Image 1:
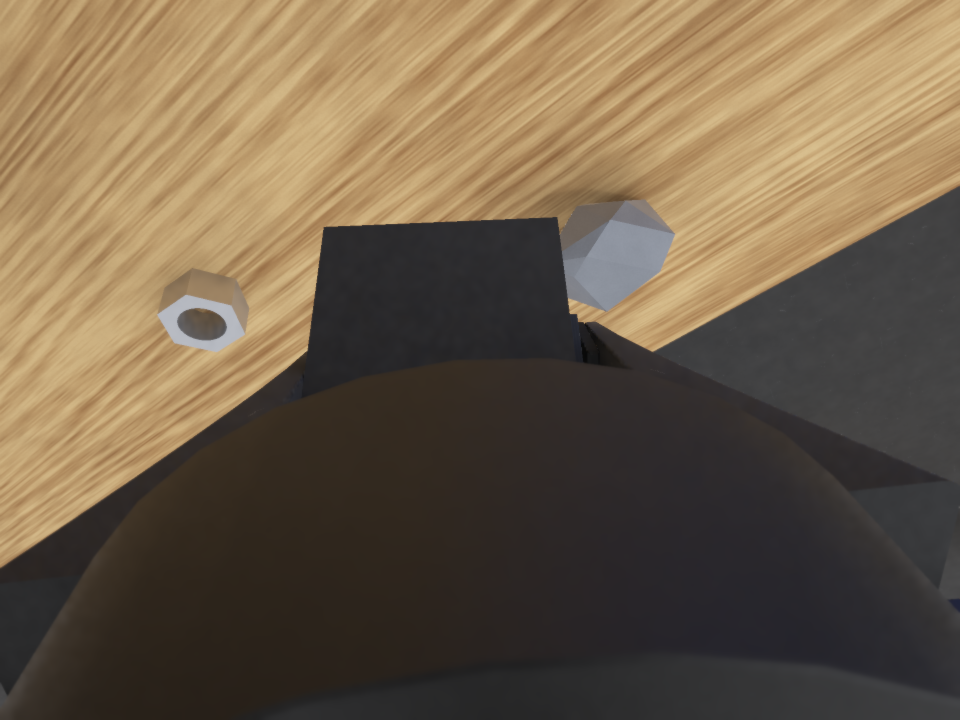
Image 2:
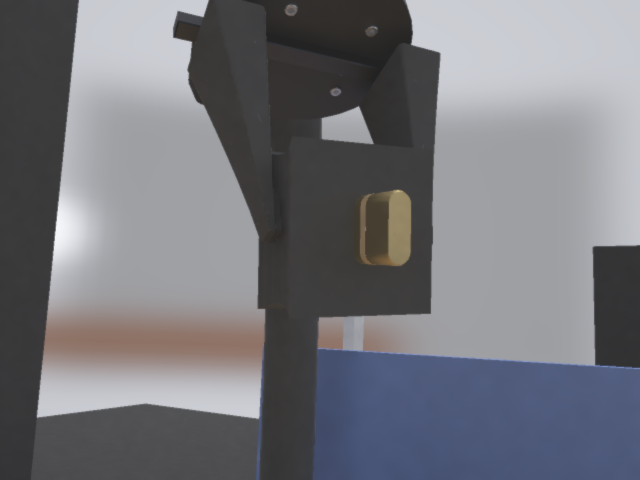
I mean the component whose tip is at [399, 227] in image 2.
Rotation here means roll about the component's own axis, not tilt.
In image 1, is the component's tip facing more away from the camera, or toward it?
Away
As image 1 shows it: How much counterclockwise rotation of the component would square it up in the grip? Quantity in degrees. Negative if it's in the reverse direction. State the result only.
4
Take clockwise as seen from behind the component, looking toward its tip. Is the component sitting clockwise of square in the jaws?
Yes
